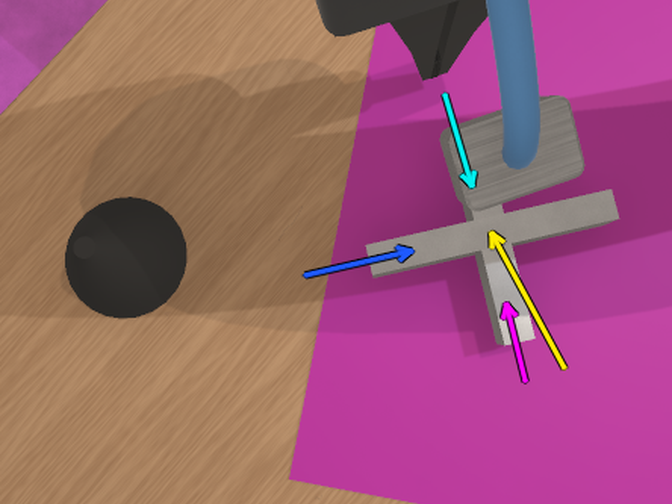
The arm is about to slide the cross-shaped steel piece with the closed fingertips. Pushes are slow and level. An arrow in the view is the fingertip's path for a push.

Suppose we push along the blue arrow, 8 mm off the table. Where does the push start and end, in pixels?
From (305, 275) to (410, 251)

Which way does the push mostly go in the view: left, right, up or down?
right

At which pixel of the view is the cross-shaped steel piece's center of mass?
(488, 234)

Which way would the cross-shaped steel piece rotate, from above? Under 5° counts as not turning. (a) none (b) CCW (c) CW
a
